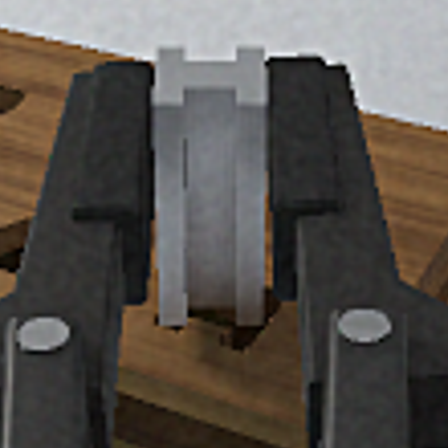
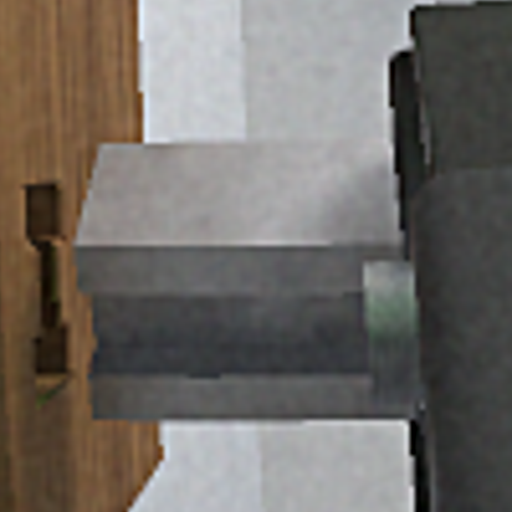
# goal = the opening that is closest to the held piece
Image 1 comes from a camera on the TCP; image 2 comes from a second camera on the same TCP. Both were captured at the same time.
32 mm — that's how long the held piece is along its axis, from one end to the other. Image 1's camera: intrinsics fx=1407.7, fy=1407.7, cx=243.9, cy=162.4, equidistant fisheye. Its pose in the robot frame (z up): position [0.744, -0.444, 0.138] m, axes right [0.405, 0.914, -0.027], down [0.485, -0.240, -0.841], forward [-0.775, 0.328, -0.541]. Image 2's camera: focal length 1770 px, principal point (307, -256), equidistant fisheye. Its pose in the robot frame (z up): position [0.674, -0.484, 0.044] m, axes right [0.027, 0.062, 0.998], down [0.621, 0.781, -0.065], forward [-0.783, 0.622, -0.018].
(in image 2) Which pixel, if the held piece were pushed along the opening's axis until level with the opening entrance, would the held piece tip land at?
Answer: (45, 280)
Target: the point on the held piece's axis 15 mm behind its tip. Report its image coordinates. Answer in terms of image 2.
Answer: (336, 277)
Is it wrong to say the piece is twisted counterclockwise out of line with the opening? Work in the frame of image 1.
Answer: No
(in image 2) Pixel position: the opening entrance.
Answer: (50, 288)
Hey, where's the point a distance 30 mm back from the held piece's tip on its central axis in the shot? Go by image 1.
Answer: (210, 91)
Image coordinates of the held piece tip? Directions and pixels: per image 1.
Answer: (211, 292)
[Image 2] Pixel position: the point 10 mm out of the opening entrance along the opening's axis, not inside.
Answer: (205, 282)
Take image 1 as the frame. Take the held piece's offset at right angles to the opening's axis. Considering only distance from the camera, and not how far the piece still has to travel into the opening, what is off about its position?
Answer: It is too close to the camera
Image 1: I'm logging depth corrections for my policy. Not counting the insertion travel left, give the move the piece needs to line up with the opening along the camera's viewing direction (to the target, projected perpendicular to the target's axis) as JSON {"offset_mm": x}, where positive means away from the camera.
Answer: {"offset_mm": 1.0}
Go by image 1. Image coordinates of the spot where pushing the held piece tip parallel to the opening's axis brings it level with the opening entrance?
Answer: (212, 312)
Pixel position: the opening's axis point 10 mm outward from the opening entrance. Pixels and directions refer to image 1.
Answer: (219, 245)
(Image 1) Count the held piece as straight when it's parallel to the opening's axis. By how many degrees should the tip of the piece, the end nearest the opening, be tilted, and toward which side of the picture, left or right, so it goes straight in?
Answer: 2° to the right
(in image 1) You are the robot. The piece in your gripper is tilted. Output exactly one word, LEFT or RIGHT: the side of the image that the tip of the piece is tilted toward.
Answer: LEFT
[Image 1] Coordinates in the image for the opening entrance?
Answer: (222, 307)
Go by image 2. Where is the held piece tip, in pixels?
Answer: (96, 279)
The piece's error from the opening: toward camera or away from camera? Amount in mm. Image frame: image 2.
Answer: Toward camera, 1.6 mm.
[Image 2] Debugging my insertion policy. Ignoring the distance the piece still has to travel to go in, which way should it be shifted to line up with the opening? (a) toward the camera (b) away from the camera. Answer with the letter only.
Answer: b
